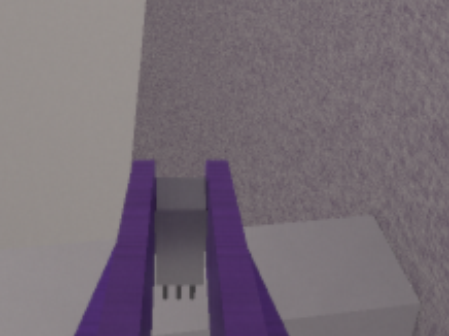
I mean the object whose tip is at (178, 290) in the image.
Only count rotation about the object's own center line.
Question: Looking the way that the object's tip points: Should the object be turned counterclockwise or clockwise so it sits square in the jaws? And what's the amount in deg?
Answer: 1° clockwise
